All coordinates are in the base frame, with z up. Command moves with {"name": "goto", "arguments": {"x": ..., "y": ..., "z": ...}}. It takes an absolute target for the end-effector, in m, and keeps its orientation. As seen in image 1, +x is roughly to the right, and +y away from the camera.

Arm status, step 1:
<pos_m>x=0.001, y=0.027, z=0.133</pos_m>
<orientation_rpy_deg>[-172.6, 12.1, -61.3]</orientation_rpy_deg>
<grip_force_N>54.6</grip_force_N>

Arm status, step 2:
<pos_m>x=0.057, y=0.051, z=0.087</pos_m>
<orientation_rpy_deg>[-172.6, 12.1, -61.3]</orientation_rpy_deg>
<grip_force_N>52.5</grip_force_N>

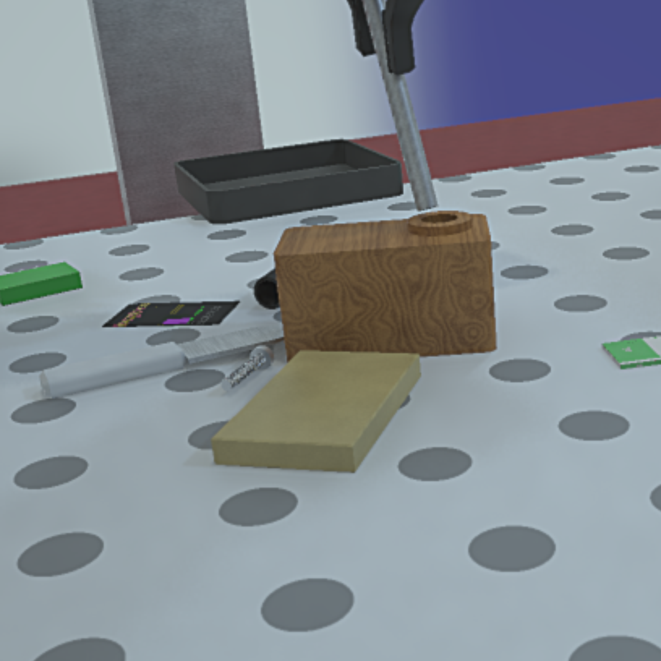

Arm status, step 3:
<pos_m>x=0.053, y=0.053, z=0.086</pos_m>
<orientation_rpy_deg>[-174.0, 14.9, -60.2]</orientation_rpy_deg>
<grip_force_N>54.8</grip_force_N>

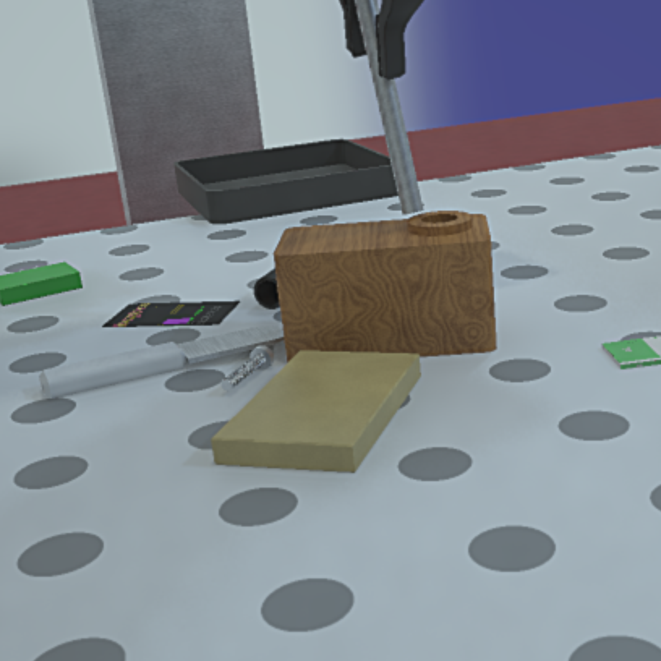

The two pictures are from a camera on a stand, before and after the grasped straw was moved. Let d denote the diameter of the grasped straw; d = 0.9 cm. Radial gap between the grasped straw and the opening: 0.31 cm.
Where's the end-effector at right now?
x=0.053, y=0.053, z=0.086
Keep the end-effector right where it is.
{"name": "goto", "arguments": {"x": 0.053, "y": 0.053, "z": 0.086}}
